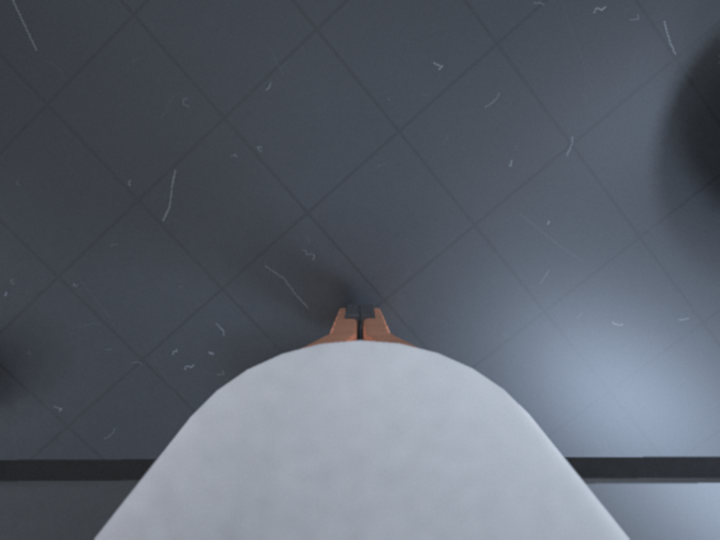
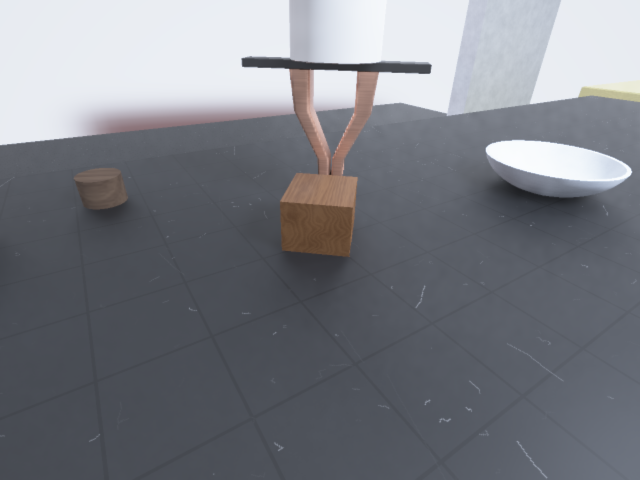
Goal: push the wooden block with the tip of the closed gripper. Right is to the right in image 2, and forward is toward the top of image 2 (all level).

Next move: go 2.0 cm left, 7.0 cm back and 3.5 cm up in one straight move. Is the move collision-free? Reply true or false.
false
